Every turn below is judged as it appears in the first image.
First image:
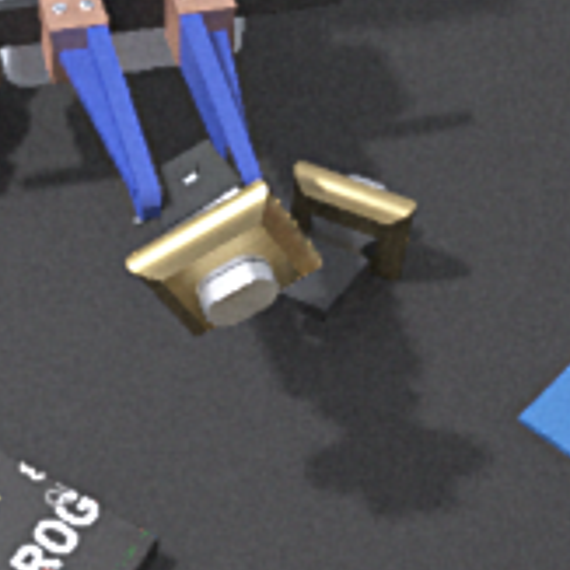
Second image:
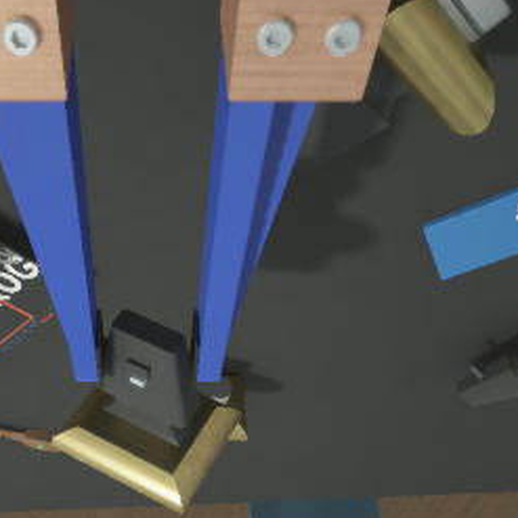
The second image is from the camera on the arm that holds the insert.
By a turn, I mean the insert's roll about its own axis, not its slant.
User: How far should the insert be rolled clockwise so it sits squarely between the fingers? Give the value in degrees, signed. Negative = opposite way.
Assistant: 30.5
